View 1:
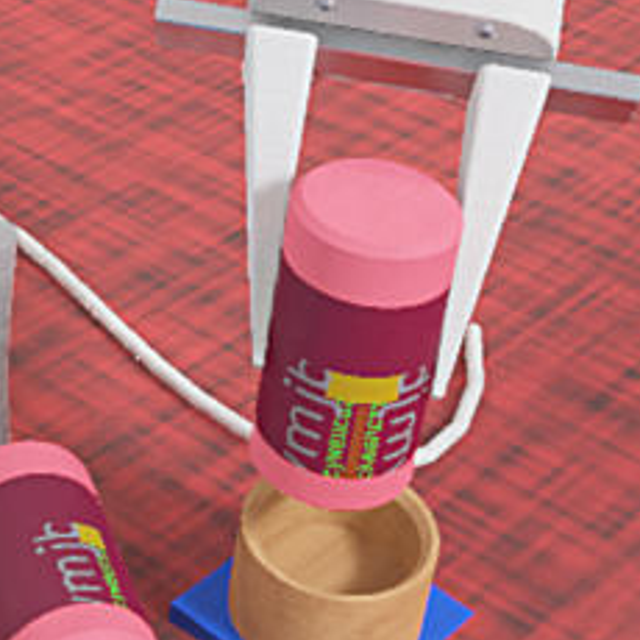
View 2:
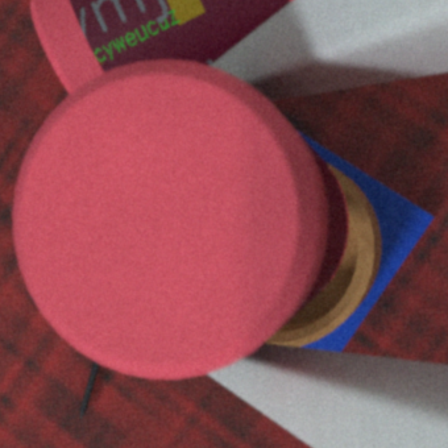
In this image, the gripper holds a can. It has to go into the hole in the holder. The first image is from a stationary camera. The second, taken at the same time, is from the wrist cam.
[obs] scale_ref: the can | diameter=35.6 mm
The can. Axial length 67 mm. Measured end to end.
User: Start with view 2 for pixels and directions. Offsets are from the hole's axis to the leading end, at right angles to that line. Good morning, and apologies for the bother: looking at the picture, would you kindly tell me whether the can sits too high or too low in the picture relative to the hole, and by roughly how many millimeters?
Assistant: Too high, by 4.9 mm
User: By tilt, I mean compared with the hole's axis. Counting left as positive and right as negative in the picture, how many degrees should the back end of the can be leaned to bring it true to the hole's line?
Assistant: 3°
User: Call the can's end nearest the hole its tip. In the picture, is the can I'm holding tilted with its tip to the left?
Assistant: Yes
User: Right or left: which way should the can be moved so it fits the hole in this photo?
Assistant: left
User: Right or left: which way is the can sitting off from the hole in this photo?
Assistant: right
